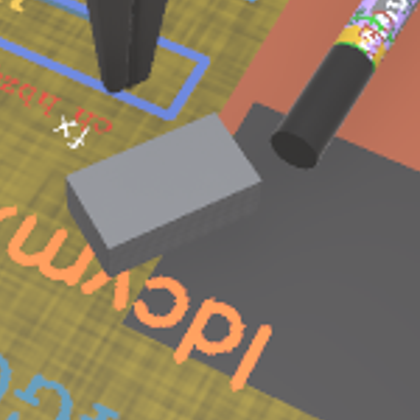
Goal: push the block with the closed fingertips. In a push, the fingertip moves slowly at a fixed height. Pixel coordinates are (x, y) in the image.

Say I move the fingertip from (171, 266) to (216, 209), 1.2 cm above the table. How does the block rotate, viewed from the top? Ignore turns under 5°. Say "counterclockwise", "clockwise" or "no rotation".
counterclockwise
